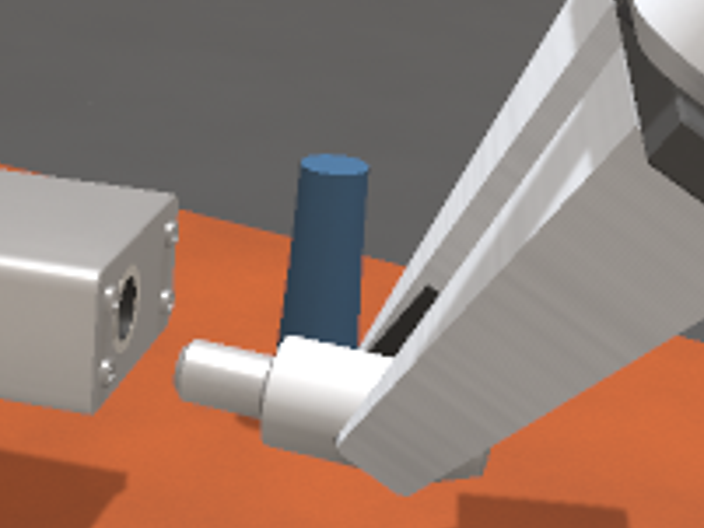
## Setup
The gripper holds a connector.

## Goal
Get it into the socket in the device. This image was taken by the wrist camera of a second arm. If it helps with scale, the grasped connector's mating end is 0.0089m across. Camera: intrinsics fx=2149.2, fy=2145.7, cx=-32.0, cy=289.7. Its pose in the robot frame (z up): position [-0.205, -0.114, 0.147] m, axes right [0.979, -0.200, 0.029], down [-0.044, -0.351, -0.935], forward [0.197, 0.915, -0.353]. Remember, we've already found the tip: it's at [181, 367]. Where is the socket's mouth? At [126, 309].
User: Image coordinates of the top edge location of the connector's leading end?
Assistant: [185, 346]
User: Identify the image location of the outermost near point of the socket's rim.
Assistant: [118, 307]
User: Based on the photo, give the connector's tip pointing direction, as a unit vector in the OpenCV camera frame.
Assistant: [-0.92, -0.21, 0.34]
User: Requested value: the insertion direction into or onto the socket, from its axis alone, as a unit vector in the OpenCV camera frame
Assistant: [-0.93, -0.15, 0.32]
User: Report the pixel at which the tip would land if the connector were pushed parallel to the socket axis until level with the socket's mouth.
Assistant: [114, 356]
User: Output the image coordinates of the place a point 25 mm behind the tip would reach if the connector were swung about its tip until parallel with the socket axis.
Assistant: [358, 397]
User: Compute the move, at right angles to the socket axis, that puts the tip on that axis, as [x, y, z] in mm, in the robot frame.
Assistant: [2.6, 4.1, 5.5]
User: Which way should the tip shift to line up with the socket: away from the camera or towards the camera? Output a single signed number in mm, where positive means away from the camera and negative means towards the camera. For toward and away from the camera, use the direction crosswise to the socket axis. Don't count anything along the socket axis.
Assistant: 2.4
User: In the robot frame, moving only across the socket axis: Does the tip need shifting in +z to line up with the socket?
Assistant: yes
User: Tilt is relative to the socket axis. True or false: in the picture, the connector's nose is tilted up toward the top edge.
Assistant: True
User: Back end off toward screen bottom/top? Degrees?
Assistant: Toward screen bottom, 3°
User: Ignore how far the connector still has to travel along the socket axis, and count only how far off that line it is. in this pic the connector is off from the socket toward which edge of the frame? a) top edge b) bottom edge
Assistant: b
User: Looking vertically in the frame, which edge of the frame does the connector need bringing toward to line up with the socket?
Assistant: The top edge
